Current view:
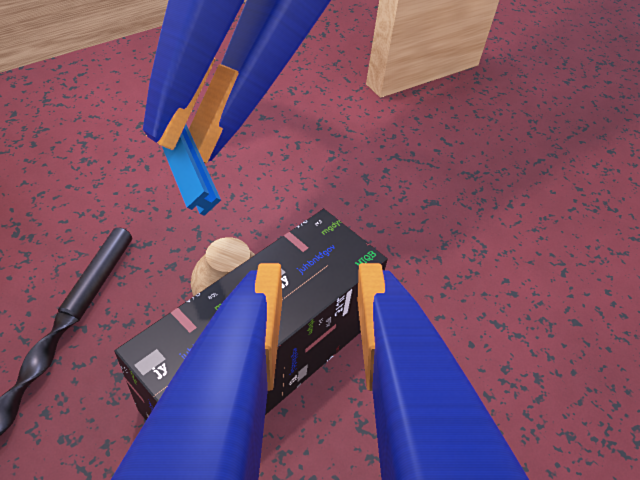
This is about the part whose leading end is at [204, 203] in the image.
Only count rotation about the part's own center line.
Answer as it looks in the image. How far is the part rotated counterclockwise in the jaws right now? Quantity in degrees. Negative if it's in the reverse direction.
-7

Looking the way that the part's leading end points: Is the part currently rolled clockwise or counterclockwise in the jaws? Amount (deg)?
7 degrees counterclockwise

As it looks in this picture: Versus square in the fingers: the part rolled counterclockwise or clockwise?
Clockwise
